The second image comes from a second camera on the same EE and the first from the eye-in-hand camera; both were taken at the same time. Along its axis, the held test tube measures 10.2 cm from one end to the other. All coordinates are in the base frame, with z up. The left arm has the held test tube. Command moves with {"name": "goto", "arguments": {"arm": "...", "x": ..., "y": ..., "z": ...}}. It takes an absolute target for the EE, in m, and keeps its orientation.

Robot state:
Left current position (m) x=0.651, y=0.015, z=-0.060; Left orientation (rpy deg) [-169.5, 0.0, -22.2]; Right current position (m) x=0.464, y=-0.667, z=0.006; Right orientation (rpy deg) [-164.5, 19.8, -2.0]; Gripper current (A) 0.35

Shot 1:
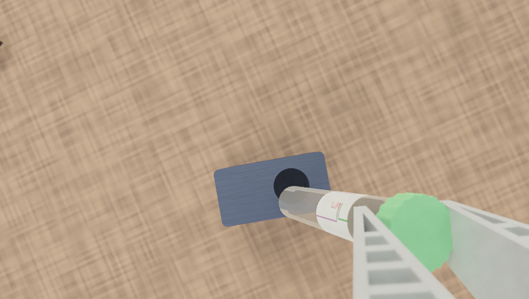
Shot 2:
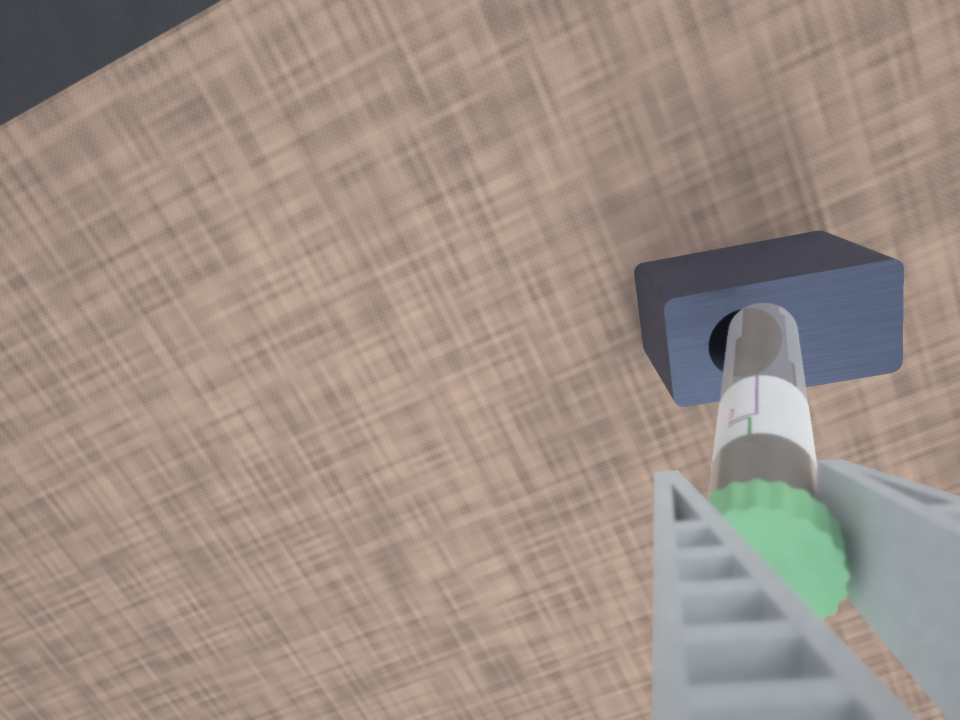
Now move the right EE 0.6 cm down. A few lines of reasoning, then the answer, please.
Now at x=0.464, y=-0.667, z=0.006
Move by x=0.000, y=0.000, z=-0.006
x: 0.464 + 0.000 = 0.464
y: -0.667 + 0.000 = -0.667
z: 0.006 - 0.006 = 0.000
Answer: {"name": "goto", "arguments": {"arm": "right", "x": 0.464, "y": -0.667, "z": 0.000}}
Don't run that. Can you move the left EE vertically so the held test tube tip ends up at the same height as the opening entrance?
{"name": "goto", "arguments": {"arm": "left", "x": 0.651, "y": 0.015, "z": -0.073}}
